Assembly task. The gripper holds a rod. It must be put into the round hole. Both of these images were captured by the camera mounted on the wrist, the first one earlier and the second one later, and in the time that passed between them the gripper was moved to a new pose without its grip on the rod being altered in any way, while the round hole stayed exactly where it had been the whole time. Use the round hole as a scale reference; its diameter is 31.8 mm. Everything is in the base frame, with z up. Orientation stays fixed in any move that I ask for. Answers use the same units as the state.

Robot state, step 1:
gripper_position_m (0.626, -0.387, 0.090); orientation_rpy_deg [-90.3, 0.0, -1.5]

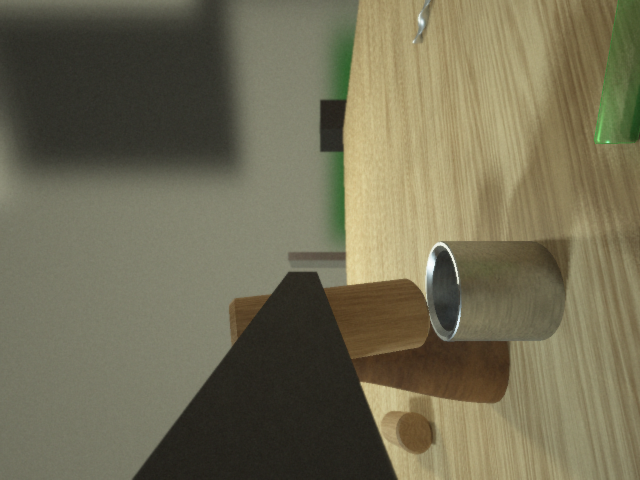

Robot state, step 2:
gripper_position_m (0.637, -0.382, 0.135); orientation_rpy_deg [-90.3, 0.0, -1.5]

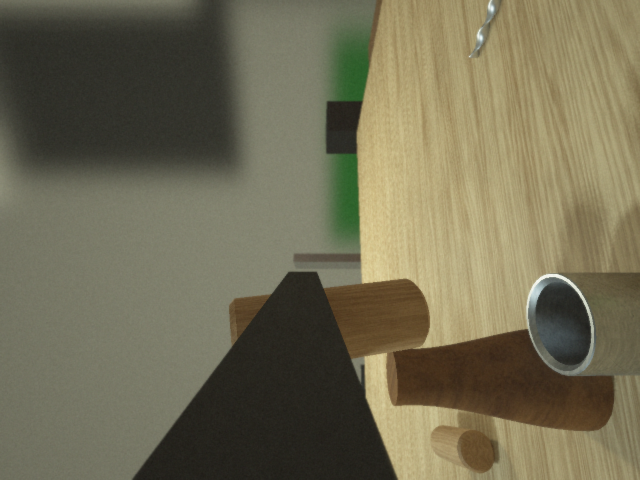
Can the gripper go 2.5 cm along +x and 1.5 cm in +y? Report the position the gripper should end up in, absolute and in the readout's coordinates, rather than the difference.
(0.662, -0.367, 0.135)
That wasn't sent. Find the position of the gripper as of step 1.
(0.626, -0.387, 0.090)
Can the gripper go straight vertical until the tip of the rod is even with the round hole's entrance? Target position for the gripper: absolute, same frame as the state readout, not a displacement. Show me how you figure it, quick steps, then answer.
Now at (0.637, -0.382, 0.135)
Move by (0.000, 0.000, -0.054)
x: 0.637 + 0.000 = 0.637
y: -0.382 + 0.000 = -0.382
z: 0.135 - 0.054 = 0.081
Answer: (0.637, -0.382, 0.081)
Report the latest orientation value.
[-90.3, 0.0, -1.5]
